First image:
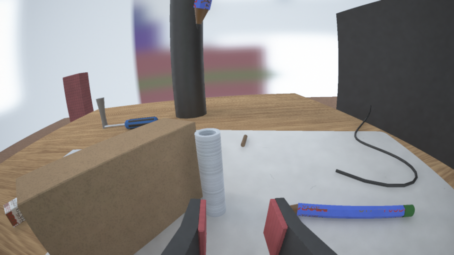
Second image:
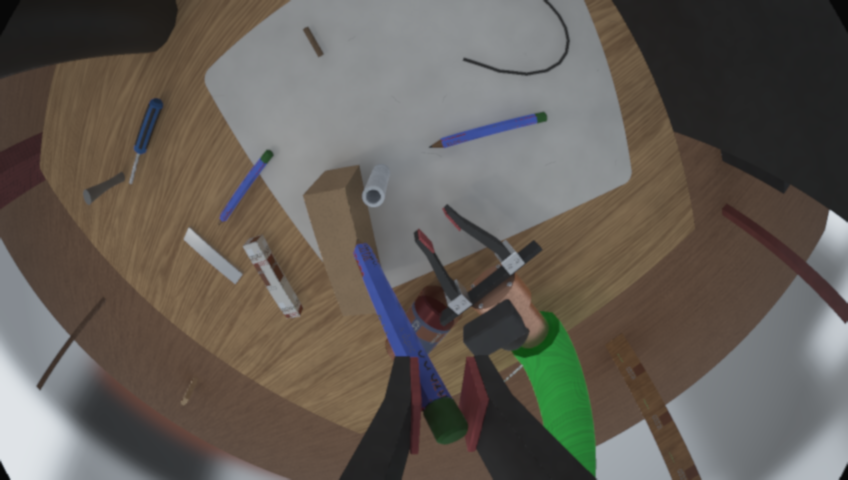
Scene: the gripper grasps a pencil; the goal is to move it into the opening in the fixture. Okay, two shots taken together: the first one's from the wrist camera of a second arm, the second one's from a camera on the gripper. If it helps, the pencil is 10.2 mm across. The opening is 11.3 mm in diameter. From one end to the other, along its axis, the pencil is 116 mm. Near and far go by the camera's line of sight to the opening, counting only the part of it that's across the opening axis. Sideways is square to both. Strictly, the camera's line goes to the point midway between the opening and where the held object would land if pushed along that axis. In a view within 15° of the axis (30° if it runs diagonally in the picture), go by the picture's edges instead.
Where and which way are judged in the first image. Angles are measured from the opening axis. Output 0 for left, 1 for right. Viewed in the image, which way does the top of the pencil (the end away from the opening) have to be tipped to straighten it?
0
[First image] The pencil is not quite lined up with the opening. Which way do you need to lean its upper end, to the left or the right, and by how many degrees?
To the left, 13.8°
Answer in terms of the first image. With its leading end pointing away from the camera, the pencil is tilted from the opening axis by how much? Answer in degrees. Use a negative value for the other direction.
15.2
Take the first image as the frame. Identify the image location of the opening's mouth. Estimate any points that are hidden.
[207, 132]
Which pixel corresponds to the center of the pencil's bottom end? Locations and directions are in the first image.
[197, 28]
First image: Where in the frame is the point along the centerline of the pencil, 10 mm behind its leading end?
[200, 13]
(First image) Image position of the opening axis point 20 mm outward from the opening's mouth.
[204, 101]
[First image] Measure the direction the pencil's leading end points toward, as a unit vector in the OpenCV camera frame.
[-0.22, 0.83, 0.51]
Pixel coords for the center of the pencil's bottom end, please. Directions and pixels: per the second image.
[357, 239]
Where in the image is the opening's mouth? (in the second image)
[373, 196]
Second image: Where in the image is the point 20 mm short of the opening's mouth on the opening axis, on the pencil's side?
[370, 207]
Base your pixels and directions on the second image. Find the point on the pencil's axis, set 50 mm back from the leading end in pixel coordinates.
[382, 295]
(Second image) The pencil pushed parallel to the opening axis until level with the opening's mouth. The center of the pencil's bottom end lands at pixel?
[371, 197]
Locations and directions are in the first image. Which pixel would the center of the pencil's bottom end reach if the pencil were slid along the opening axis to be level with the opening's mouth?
[205, 131]
